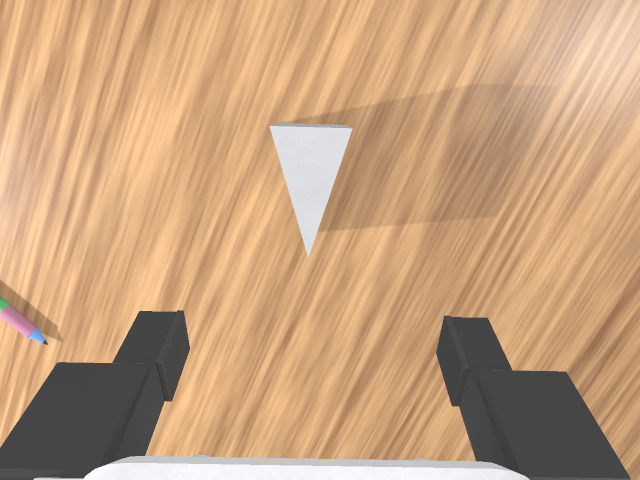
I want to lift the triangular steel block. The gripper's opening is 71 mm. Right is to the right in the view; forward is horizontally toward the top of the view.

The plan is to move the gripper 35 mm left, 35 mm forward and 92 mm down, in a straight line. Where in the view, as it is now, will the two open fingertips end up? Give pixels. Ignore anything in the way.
(159, 165) and (315, 169)

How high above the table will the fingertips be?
38 mm

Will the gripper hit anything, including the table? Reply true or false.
true

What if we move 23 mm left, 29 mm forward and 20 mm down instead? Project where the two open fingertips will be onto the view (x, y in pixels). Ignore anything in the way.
(123, 211) and (355, 216)

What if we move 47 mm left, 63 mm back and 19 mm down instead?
(84, 463) and (282, 466)
